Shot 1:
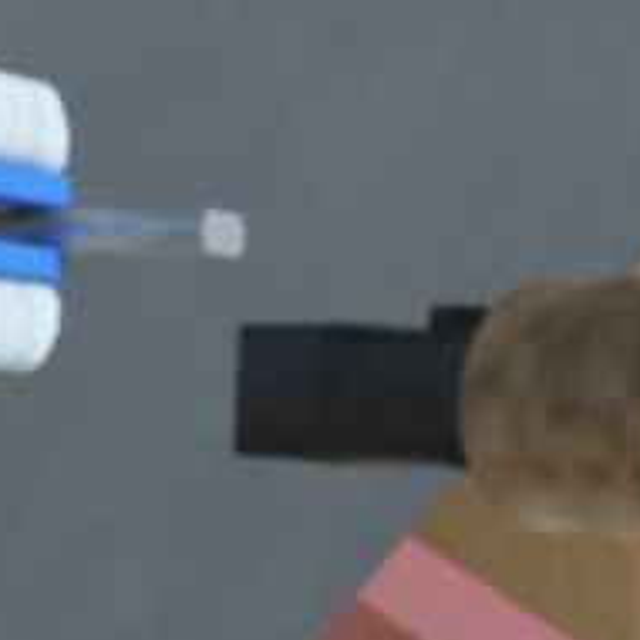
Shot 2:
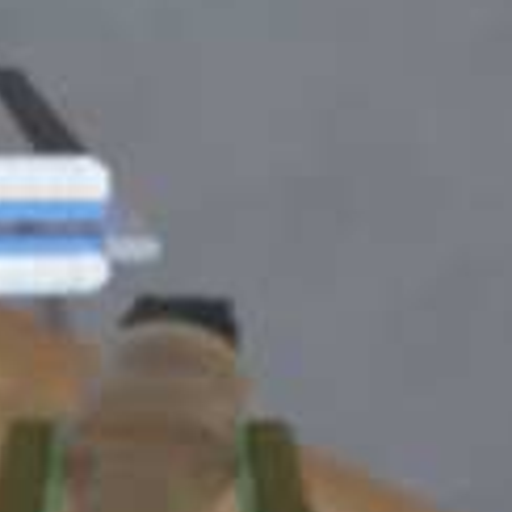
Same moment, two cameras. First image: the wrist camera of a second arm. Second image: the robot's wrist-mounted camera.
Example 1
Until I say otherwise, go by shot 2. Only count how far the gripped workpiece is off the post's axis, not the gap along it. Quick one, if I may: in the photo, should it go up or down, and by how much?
Up, 10 mm
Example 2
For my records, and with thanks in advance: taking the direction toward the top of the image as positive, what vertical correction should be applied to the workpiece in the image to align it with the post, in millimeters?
+10 mm
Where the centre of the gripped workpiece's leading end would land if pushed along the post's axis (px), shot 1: [252, 390]
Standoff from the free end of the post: 3 mm
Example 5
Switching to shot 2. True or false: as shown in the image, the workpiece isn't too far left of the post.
True
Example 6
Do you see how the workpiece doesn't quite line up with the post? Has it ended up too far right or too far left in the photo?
It's ended up too far right.
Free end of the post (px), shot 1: [223, 233]
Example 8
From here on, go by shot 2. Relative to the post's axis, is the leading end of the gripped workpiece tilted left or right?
Right
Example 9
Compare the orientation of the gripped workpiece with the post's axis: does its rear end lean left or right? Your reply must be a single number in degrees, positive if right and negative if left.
-19
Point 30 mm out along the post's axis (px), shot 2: [187, 321]
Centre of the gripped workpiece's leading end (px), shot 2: [184, 326]
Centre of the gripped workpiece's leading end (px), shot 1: [297, 392]
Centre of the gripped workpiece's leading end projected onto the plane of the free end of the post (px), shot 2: [178, 318]
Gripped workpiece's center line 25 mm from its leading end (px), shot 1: [613, 406]
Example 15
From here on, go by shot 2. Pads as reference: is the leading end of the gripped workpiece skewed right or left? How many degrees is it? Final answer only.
Right, 7 deg
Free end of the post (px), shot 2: [134, 249]
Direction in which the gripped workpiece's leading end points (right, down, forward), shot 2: [0.11, -0.41, 0.90]
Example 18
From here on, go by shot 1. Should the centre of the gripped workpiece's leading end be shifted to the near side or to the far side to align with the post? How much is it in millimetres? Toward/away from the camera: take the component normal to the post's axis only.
Near side, 6 mm
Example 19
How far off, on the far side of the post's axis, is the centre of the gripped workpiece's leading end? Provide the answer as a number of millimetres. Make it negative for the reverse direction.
+6
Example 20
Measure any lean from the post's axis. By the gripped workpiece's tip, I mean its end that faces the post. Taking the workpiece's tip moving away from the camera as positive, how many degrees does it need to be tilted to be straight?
-19°
